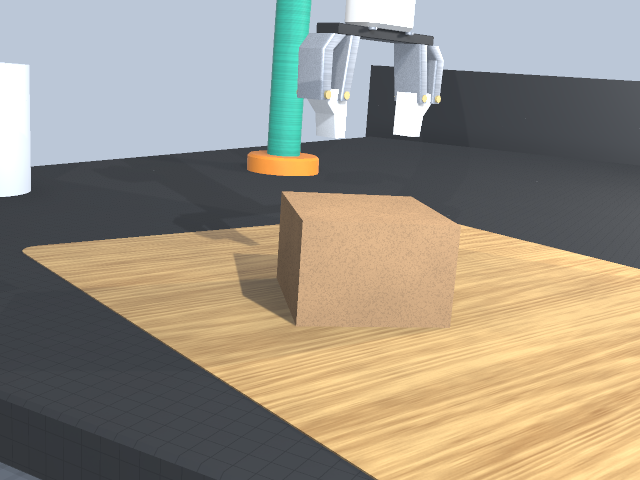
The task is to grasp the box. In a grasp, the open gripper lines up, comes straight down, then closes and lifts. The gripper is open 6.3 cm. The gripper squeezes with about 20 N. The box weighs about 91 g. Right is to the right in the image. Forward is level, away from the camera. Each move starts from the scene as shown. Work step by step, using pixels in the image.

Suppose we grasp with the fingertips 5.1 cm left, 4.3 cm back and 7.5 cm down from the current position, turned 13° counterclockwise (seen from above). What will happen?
Open fingertips: (241, 280) and (304, 259)
Their height above the table: 1.1 cm
Way in: a finger hits the box at (318, 194).
Answer: A finger hits the box on the way in.

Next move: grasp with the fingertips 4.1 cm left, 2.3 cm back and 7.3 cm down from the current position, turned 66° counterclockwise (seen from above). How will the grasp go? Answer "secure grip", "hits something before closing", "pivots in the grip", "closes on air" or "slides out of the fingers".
Open fingertips: (277, 245) and (314, 271)
Their height above the table: 1.4 cm
Way in: a finger hits the box at (311, 206).
Answer: hits something before closing
